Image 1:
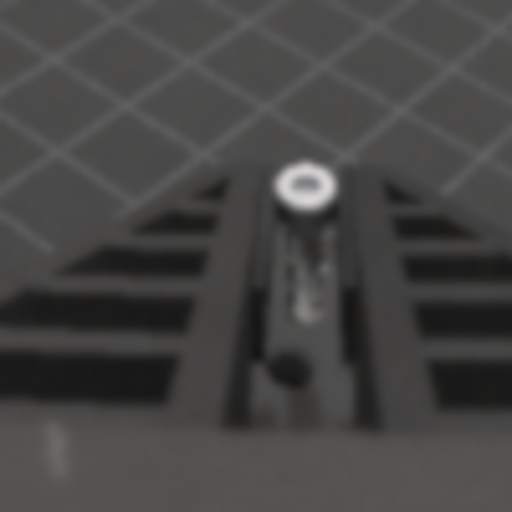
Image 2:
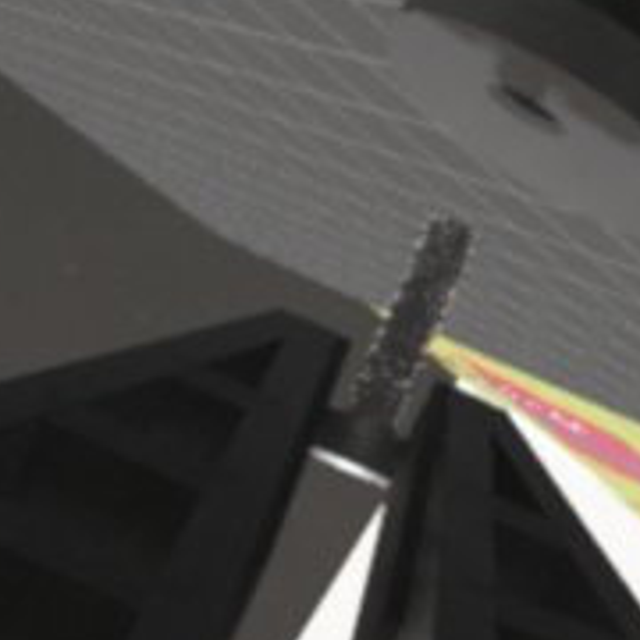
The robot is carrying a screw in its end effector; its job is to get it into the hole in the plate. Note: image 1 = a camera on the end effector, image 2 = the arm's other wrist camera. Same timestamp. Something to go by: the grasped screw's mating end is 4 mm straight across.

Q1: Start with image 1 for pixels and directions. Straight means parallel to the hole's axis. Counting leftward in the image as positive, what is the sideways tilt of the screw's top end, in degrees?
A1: 7.7°
